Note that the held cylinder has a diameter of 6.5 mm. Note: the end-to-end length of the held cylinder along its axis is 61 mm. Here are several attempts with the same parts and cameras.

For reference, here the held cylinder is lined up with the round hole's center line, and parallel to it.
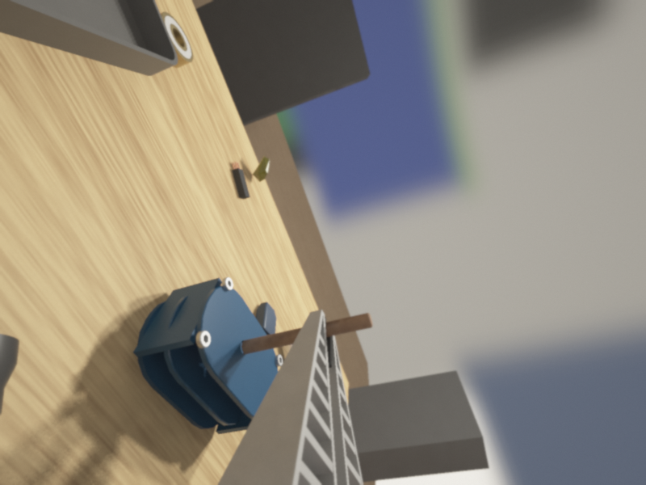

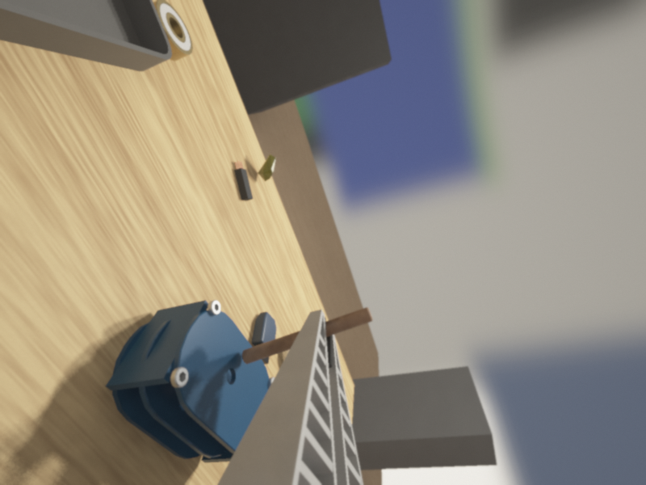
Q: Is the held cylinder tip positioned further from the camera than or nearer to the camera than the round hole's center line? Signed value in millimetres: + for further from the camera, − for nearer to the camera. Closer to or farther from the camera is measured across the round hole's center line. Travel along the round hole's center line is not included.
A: 7.2
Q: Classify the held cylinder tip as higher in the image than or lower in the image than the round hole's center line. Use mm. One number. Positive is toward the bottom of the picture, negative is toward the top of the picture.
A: -7.2
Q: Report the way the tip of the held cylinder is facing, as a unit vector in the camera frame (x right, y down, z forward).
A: [-0.93, 0.35, 0.12]
